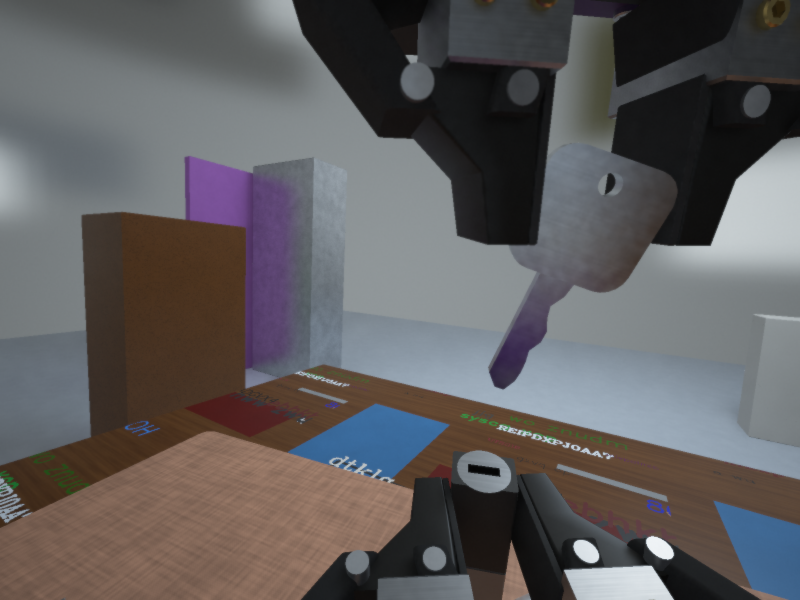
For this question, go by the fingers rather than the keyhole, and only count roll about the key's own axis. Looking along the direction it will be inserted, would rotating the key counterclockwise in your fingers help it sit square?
Yes
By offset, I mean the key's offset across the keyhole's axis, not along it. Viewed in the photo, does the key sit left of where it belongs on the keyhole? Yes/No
No
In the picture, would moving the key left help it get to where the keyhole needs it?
Yes
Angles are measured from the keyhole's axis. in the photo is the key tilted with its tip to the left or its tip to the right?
left
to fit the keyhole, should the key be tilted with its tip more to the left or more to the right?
right
